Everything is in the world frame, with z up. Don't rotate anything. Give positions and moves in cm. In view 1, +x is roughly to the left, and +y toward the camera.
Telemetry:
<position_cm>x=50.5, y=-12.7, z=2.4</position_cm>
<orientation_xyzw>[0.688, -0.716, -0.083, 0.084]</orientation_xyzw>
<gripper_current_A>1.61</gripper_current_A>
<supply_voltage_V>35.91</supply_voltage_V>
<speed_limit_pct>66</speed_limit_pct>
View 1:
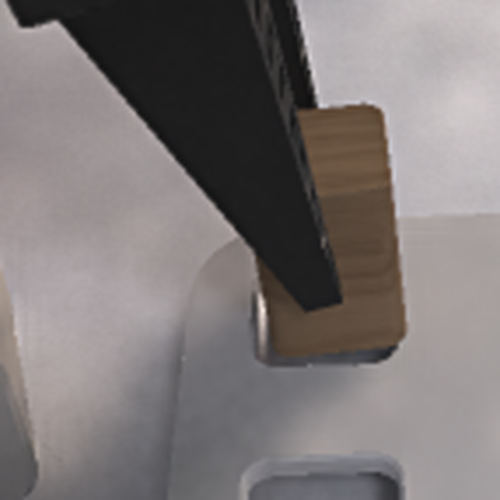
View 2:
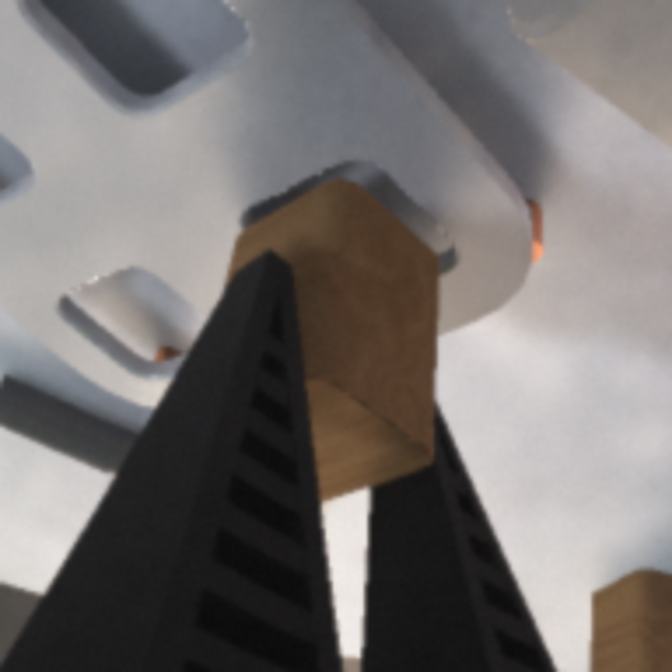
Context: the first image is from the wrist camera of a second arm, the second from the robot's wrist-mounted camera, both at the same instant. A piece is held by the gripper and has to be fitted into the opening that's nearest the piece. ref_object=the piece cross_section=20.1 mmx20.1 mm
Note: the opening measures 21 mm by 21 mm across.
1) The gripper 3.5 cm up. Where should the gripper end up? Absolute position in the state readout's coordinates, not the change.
x=50.5, y=-12.7, z=5.9
